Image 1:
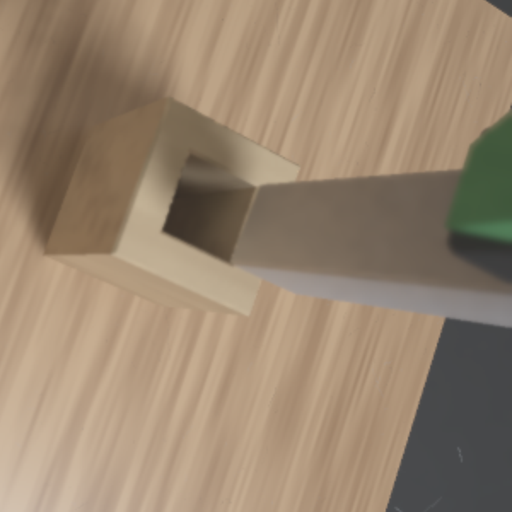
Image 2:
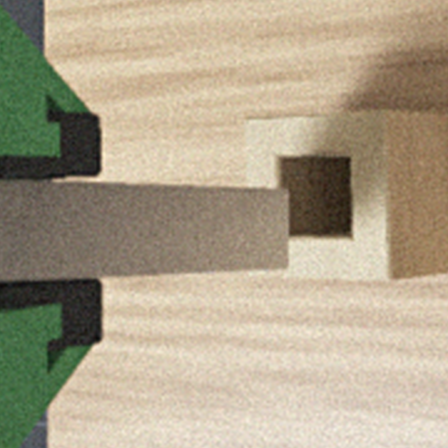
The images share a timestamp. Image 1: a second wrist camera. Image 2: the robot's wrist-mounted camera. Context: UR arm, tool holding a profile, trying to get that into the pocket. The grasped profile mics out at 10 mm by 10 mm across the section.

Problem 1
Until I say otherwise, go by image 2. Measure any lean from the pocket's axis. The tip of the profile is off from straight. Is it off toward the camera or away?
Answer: toward
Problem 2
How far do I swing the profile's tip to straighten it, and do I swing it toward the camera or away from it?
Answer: 3.9°, away from the camera
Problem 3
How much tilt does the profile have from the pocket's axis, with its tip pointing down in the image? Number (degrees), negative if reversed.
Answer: 1.8
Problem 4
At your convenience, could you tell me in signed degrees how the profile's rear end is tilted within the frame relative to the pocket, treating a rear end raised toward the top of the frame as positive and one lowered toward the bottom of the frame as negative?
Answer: +1.8°
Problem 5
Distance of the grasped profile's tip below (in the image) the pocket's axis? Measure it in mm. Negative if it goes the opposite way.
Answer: 3.9
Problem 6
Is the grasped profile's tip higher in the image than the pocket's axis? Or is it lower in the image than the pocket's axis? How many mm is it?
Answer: lower, 3.9 mm
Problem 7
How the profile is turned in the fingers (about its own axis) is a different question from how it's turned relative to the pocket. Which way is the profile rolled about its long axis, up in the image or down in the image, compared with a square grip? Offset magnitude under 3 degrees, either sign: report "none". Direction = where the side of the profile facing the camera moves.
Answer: none
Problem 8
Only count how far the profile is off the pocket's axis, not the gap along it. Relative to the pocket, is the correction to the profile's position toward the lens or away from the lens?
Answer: Toward the lens
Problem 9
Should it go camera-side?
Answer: Yes.
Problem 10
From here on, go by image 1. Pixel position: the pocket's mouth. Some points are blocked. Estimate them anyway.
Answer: (211, 208)
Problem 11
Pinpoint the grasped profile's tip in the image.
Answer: (281, 239)
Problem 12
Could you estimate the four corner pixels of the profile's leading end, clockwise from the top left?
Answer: (261, 181), (331, 216), (299, 296), (229, 263)
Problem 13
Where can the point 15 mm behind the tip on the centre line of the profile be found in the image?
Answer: (387, 244)
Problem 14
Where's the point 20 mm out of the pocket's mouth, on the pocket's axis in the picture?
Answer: (335, 194)
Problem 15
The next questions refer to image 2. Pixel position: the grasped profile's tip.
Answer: (256, 228)
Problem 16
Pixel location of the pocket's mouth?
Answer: (313, 195)
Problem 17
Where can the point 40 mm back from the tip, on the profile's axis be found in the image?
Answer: (19, 229)
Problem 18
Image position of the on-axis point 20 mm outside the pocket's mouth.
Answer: (226, 197)
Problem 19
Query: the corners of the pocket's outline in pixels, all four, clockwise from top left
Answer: (277, 155), (348, 153), (351, 237), (279, 236)
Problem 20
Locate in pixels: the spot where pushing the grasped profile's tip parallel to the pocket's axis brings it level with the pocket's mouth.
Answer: (295, 226)
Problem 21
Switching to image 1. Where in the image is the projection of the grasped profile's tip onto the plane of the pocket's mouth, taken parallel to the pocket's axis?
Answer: (229, 241)
